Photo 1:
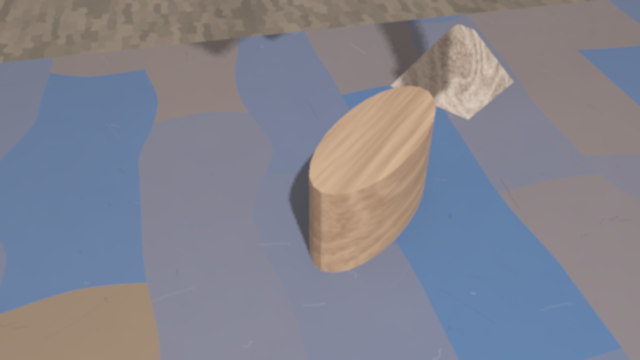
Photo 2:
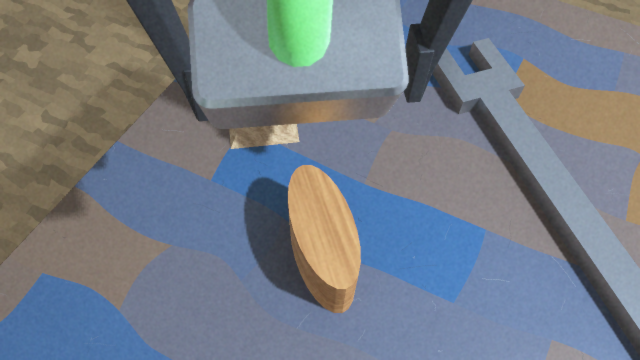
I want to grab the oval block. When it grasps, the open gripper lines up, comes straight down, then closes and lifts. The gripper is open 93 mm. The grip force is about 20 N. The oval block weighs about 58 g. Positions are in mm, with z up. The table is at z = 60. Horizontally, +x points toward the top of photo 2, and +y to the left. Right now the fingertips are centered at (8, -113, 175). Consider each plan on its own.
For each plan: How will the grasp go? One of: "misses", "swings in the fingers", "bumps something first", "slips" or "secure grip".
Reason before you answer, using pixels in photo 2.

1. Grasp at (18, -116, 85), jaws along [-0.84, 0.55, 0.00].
Open fingertips: (271, 233) and (351, 133)
Their height above the table: 25 mm
Way in: clear.
The fingers overlap it by 17 mm from their tips.
They meet a corner or a slope.
That's too steep for friction to hold.
Answer: slips

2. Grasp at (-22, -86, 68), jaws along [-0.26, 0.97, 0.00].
Open fingertips: (191, 264) and (335, 231)
Their height above the table: 8 mm
Way in: a finger hits the oval block at (335, 194).
Answer: bumps something first

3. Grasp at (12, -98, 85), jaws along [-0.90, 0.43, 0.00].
Open fingertips: (249, 248) and (317, 136)
Their height above the table: 25 mm
Way in: clear.
The fingers overlap it by 17 mm from their tips.
They meet a corner or a slope.
That's too steep for friction to hold.
Answer: slips

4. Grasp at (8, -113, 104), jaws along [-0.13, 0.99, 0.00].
Open fingertips: (232, 184) and (384, 169)
Their height above the table: 44 mm
Way in: clear.
Between the pads: nothing. They close 2 mm short of it.
Answer: misses

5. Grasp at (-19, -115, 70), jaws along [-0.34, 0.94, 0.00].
Open fingertips: (241, 265) and (379, 220)
Their height above the table: 10 mm
Way in: clear.
The fingers overlap it by 32 mm from their tips.
Width at the pads: 35 mm
Once gripped, the pads press on it head-on.
Weight: about 58 g
Center of mass: (322, 238), 5 mm horizontally from the middle of where it's gripped
The pads can hold that.
Answer: secure grip

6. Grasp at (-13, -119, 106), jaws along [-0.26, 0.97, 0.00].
Open fingertips: (239, 223) and (394, 189)
Their height above the table: 46 mm
Way in: clear.
Between the pads: nothing. They close 5 mm short of it.
Answer: misses

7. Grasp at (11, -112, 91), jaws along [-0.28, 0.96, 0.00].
Open fingertips: (234, 202) and (376, 168)
Their height above the table: 31 mm
Way in: clear.
The fingers overlap it by 11 mm from their tips.
Width at the pads: 27 mm
Once gripped, the pads press on it about 20° from head-on.
Weight: about 58 g
Center of mass: (322, 238), 34 mm horizontally from the middle of where it's gripped
The pads can hold that.
Answer: secure grip

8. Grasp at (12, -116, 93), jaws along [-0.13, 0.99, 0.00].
Open fingertips: (239, 189) and (385, 174)
Their height above the table: 33 mm
Way in: clear.
The fingers overlap it by 9 mm from their tips.
Width at the pads: 27 mm
Once gripped, the pads press on it about 20° from head-on.
Weight: about 58 g
Center of mass: (322, 238), 34 mm horizontally from the middle of where it's gripped
The pads can hold that.
Answer: secure grip
